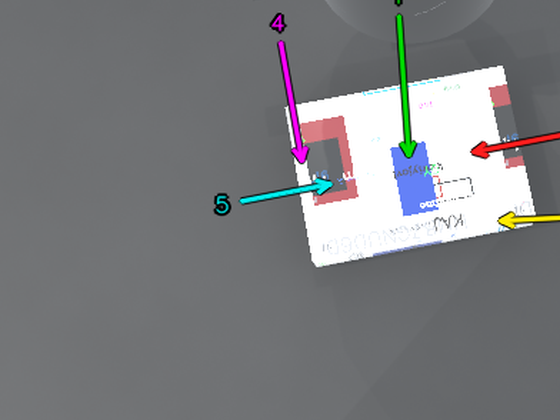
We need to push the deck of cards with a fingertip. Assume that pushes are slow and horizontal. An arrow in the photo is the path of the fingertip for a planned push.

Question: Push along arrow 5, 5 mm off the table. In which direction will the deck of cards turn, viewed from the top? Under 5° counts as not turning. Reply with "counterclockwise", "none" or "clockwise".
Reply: none
